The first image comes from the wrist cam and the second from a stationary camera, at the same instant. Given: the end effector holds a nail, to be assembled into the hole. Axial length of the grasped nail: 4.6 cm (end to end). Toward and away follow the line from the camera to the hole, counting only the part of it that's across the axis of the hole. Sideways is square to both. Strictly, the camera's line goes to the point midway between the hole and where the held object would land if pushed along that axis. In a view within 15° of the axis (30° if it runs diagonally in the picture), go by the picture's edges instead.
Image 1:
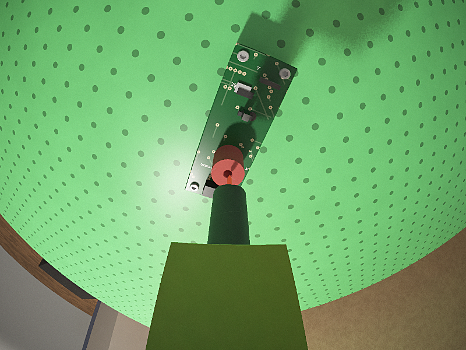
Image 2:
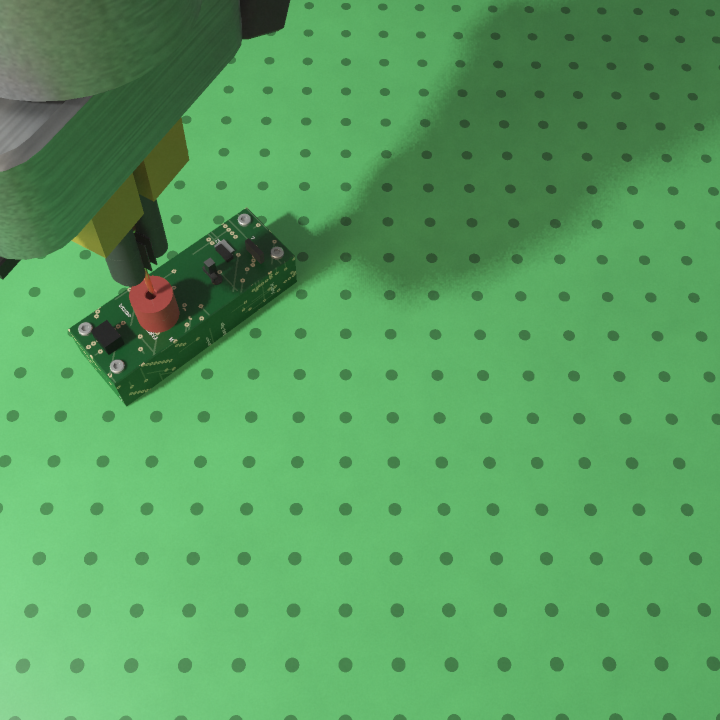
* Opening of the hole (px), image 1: (227, 174)
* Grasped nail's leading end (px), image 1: (229, 175)
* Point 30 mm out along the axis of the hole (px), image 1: (226, 214)
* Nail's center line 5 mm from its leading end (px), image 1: (229, 180)
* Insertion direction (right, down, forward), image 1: [0.00, -0.54, 0.84]
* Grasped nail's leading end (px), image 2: (152, 293)
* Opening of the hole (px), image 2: (151, 294)
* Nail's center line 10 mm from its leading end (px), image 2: (147, 280)
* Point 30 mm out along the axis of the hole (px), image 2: (135, 253)
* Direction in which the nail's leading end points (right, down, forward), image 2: [-0.03, 0.44, 0.90]
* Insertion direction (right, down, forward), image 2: [-0.03, 0.43, 0.90]
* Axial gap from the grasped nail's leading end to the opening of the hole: 1.0 mm
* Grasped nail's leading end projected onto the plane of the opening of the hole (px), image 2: (153, 295)
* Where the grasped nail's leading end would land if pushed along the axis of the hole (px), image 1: (229, 173)
